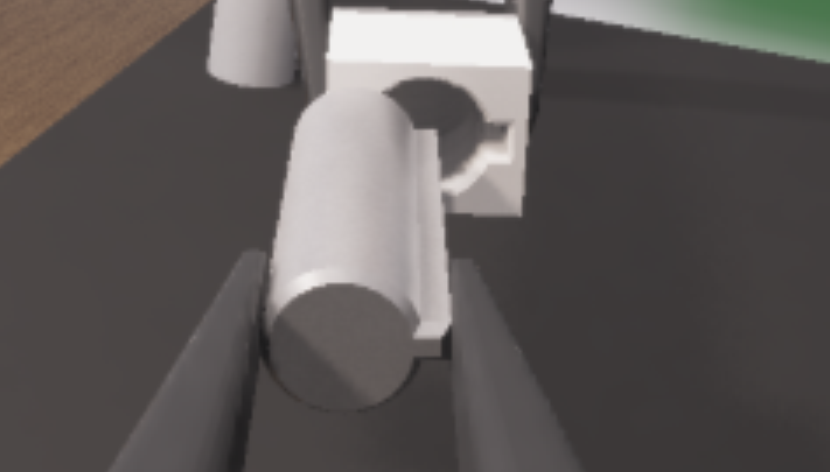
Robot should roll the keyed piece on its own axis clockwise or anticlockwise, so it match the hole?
clockwise
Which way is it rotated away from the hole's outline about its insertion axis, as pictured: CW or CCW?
CCW
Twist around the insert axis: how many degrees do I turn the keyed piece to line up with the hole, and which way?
3.1°, clockwise
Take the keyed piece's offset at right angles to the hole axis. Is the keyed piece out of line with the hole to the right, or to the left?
left
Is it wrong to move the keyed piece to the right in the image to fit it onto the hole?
No
